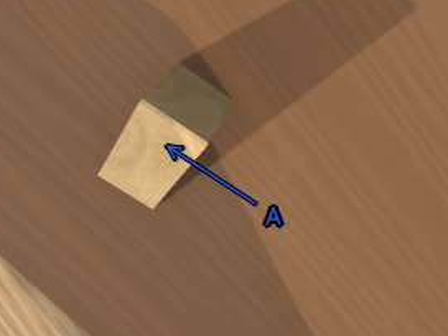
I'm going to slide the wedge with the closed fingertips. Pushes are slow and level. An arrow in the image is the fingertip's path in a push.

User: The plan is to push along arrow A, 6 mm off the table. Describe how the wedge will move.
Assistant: It slides, and turns clockwise by about 35° (seen from above).

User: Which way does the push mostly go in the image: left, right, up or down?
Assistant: left
